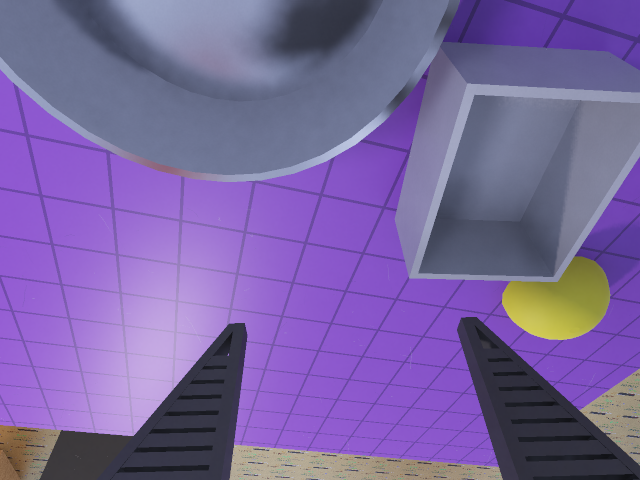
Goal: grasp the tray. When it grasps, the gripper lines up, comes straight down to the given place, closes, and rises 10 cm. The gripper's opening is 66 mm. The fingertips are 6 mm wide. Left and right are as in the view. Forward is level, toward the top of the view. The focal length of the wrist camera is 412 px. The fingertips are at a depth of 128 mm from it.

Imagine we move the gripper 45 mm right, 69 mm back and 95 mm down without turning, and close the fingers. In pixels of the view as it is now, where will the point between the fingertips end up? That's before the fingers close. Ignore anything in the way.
(409, 263)

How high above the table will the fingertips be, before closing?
29 mm

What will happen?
The fingers miss it, and close on air.

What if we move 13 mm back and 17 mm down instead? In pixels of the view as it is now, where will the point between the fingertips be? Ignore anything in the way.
(347, 308)

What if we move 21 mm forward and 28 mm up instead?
(367, 371)

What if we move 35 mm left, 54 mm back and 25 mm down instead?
(262, 354)
